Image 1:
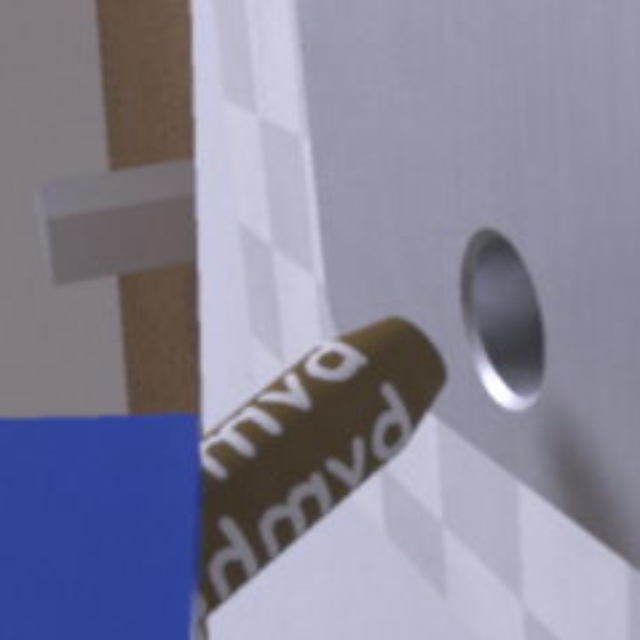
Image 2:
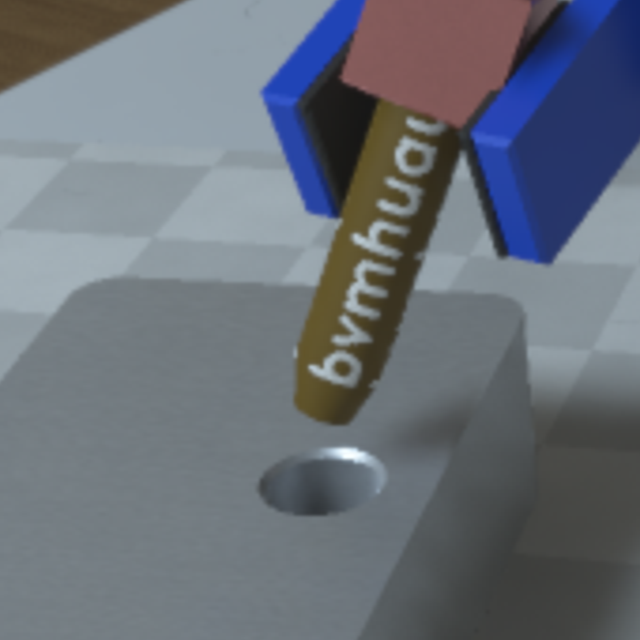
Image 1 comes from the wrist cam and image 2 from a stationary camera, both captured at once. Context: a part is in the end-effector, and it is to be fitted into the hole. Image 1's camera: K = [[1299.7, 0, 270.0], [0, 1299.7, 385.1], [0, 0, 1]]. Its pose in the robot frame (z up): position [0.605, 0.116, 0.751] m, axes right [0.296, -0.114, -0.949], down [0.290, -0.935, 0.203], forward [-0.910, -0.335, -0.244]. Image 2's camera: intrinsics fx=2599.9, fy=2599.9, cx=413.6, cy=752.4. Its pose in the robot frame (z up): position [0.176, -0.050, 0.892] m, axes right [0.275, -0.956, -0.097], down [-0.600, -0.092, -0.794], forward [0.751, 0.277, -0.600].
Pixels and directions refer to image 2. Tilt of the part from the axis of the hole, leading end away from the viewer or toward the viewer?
Toward

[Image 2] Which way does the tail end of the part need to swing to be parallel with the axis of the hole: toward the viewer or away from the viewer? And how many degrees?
7° toward

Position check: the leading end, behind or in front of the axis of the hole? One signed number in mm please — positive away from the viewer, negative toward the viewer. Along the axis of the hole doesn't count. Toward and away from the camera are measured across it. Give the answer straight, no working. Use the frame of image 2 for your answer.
1.9

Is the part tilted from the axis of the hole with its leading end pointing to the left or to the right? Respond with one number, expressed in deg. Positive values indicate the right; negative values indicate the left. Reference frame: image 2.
-25

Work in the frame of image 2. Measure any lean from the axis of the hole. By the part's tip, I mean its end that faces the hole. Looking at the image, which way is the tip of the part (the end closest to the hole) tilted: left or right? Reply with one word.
left

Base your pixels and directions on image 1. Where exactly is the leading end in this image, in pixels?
(415, 352)

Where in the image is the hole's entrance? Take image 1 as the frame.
(500, 319)

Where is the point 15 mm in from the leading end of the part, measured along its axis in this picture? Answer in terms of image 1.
(306, 441)

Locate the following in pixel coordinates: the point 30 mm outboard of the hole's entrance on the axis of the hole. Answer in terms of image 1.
(223, 377)

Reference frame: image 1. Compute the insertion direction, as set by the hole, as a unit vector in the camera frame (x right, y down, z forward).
[0.95, -0.20, 0.24]

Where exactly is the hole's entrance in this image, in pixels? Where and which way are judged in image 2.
(322, 481)

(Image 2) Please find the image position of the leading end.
(322, 411)

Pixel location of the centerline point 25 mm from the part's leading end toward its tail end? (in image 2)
(376, 255)

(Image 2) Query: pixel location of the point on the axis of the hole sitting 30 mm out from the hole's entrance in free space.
(297, 300)

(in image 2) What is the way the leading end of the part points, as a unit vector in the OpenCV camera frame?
[-0.32, 0.83, 0.45]

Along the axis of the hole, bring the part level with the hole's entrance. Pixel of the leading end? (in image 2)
(331, 473)

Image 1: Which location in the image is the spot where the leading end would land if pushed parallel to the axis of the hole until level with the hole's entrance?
(510, 331)
